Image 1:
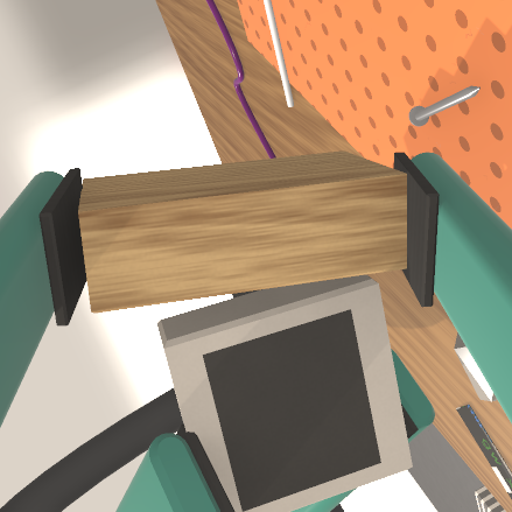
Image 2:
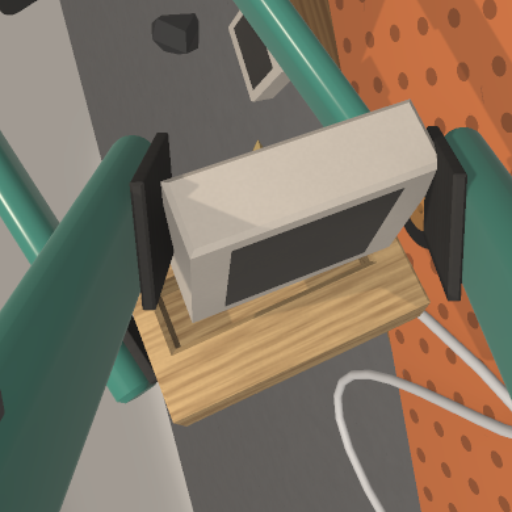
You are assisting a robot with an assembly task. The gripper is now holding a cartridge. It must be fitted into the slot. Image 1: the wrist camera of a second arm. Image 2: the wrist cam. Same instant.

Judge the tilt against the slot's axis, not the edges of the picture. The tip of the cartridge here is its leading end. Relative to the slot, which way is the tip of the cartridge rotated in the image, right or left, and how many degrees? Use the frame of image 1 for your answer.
Left, 8.1 degrees

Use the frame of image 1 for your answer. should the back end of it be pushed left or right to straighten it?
left

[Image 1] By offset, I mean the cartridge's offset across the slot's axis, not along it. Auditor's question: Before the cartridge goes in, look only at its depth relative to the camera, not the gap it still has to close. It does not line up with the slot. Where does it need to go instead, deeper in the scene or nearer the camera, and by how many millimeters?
Nearer the camera, 1.3 mm

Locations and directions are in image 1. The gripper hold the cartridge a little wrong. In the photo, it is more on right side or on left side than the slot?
Right side
